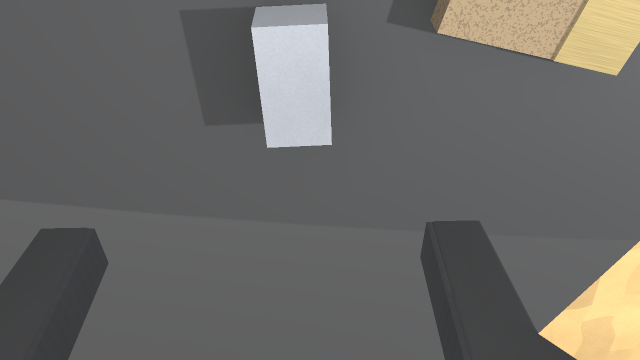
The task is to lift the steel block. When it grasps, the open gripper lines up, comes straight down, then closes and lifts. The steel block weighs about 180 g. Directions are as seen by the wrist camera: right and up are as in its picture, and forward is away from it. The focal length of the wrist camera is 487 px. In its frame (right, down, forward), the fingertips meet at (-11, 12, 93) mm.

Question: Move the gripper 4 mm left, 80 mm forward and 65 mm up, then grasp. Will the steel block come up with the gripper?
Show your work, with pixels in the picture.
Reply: Open fingertips: (191, 30) and (364, 28)
Their height above the table: 8 mm
Way in: clear.
The fingers overlap it by 12 mm from their tips.
Width at the pads: 25 mm
Once gripped, the pads press on it head-on.
Weight: about 180 g
Center of mass: (295, 78), 18 mm horizontally from the middle of where it's gripped
The pads can hold that.
Answer: Yes.

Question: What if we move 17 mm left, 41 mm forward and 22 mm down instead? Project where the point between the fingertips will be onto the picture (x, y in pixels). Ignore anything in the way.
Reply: (219, 304)

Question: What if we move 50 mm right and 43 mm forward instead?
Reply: (460, 222)

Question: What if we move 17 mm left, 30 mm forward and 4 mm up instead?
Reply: (210, 212)

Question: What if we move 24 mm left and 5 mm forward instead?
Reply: (147, 239)

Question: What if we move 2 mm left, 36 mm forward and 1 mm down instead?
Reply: (272, 228)

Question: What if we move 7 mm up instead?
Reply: (263, 203)

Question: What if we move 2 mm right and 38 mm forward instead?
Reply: (287, 224)
